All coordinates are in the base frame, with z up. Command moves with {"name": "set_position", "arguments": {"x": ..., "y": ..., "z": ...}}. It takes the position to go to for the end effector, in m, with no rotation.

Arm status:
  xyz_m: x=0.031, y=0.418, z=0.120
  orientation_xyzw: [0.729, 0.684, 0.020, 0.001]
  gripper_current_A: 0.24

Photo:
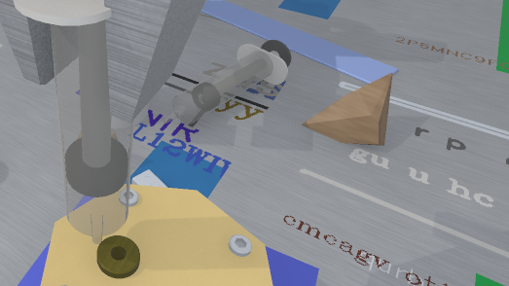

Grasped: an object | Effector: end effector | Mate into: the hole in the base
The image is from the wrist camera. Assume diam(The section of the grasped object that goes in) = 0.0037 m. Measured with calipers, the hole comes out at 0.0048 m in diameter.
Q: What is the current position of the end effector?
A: x=0.031, y=0.418, z=0.120
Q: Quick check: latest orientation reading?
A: [0.729, 0.684, 0.020, 0.001]
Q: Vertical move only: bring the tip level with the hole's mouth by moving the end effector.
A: {"name": "set_position", "arguments": {"x": 0.031, "y": 0.418, "z": 0.120}}
